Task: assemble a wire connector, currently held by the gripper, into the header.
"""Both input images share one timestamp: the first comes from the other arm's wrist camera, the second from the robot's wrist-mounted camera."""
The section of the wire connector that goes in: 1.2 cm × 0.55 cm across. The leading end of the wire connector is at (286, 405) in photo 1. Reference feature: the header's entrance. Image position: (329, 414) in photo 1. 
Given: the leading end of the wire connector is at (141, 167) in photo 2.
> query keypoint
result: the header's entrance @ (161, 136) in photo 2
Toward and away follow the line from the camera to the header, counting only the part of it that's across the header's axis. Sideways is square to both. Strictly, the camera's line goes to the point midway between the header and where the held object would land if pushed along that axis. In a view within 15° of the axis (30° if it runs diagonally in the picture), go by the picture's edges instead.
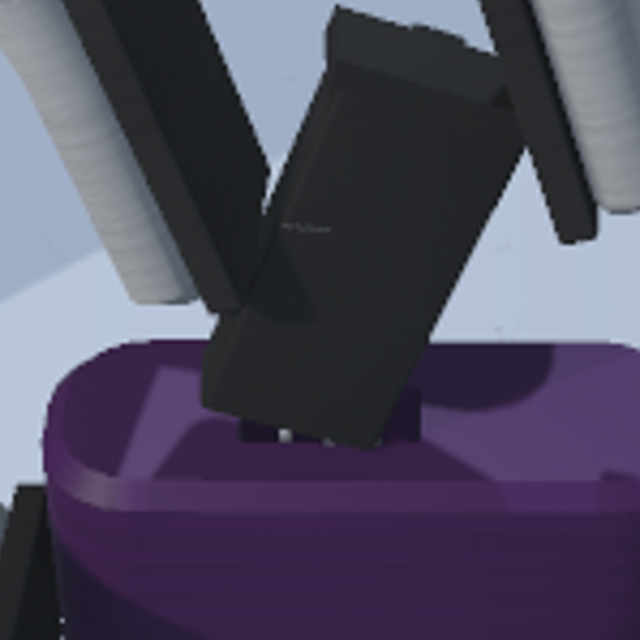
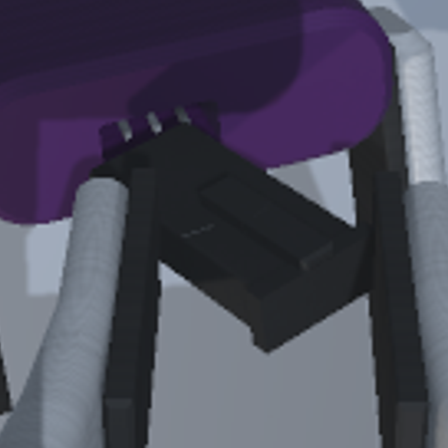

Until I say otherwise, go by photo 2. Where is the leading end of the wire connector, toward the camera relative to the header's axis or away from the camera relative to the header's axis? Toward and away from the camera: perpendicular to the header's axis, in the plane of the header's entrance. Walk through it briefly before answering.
Photo 2: leading end at (141, 167), header at (161, 136)
Photo 1: leading end at (286, 405), header at (329, 414)
Let g be the gap along the axis, d the offset away from photo 2's camera, and s the offset to the right in photo 2
s ≈ -3.2 mm
In photo 2 it looks 1.7 mm out along the axis: 0.55 g + 0.84 d + 0.01 s = 1.7
In photo 1 it looks 0.7 mm out along the axis: 0.76 g - 0.63 d + 0.17 s = 0.7
Solving: g = 2.2 mm, d = 0.6 mm
Final answer: Away

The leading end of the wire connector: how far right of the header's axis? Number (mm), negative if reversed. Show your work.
Leading end at (141, 167), header at (161, 136)
Gap along the axis ≈ 2.2 mm
Pushed straight in, it lands at (135, 156)
Its miss has a component of 31.6 px left
Scale that way ≈ 10.03 px/mm
Offset = 31.6 / 10.03 = 3.2 mm
Final answer: -3.2

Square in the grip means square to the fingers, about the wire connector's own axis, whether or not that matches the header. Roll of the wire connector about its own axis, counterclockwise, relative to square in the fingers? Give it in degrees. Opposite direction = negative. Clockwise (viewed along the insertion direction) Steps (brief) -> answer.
Across its leading end, its midline runs from (91, 193) to (189, 142)
Square in the fingers, that would run from (90, 185) to (190, 149)
So it's rolled about 9° counterclockwise
Final answer: 9
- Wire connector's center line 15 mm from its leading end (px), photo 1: (366, 232)
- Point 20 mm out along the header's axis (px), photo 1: (327, 167)
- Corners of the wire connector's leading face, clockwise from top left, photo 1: (200, 355), (369, 400), (372, 455), (198, 410)
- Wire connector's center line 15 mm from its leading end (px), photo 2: (233, 229)
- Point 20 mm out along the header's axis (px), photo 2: (218, 244)
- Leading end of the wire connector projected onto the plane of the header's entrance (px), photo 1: (286, 430)
